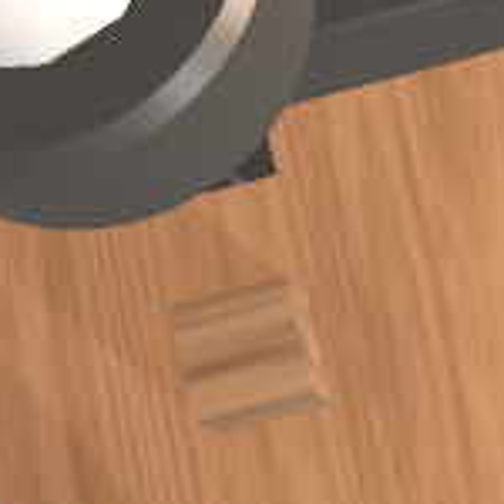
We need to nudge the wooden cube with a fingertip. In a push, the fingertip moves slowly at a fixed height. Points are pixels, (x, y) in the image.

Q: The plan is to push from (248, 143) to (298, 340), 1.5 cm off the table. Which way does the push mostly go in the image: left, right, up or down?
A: down

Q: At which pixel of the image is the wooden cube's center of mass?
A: (252, 356)

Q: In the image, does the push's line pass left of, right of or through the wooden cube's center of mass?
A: Right of it

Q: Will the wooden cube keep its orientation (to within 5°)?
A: No
